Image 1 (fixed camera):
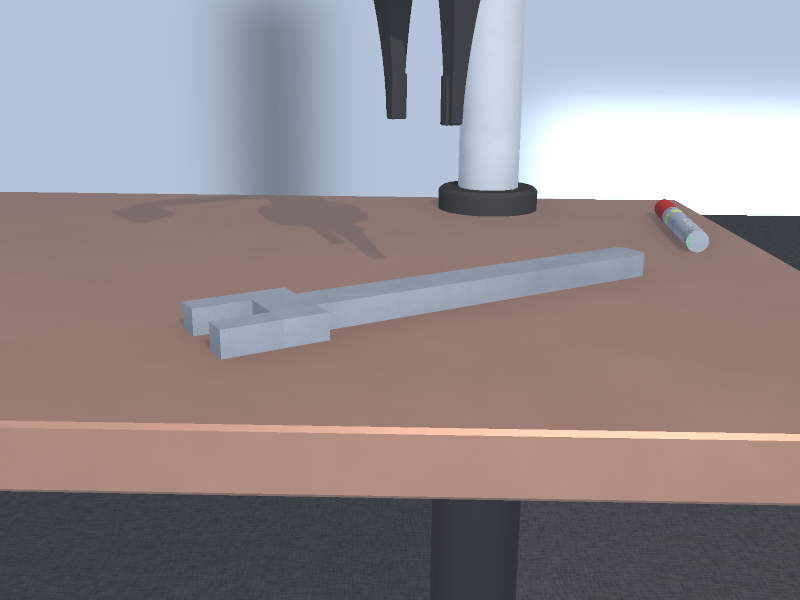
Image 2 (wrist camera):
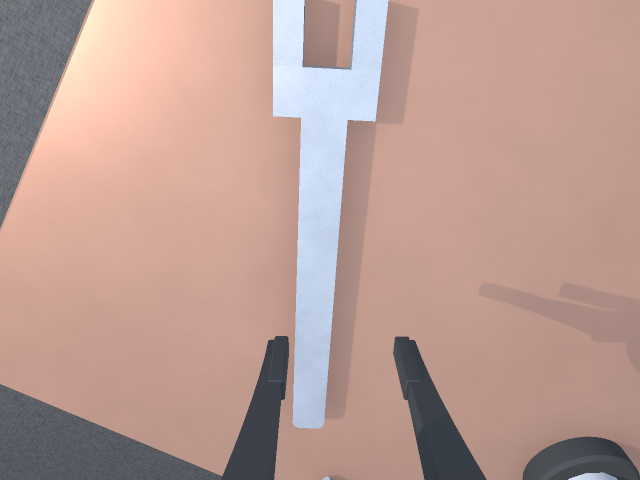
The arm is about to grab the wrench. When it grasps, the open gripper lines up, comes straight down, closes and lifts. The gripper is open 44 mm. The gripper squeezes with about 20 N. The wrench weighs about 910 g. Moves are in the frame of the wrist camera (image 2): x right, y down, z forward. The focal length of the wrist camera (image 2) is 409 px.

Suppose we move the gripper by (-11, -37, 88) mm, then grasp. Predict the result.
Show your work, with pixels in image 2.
Open fingertips: (282, 250) and (352, 251)
Their height above the table: 5 mm
Way in: clear.
The fingers overlap it by 9 mm from their tips.
Width at the pads: 24 mm
Once gripped, the pads press on it head-on.
Weight: about 910 g
Center of mass: (317, 242), 7 mm horizontally from the middle of where it's gripped
The pads can hold that.
Answer: It's held firmly, and lifts cleanly.
